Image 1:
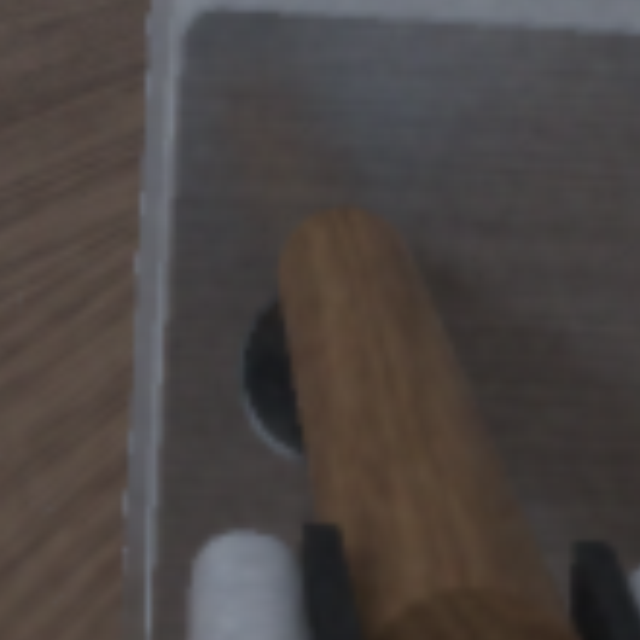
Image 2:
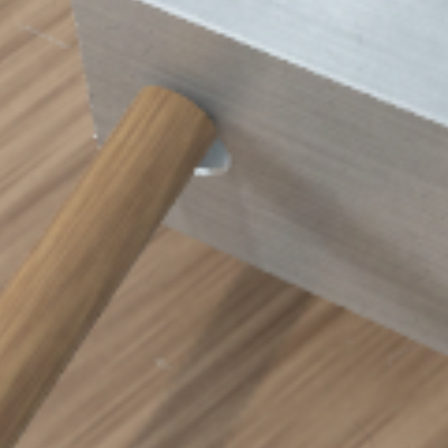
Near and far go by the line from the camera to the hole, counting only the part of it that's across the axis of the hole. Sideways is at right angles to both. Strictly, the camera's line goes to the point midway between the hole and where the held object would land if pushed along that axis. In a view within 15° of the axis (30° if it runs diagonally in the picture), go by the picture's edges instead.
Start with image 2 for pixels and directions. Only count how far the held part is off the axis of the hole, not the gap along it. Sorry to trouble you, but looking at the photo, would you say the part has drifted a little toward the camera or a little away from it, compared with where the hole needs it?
toward

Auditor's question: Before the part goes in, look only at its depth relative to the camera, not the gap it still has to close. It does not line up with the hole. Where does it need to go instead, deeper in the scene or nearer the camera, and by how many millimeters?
Deeper in the scene, 8.8 mm

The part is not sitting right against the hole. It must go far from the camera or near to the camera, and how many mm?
Far from the camera, by 8.8 mm.

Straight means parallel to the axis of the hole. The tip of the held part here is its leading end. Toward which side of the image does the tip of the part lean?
Right
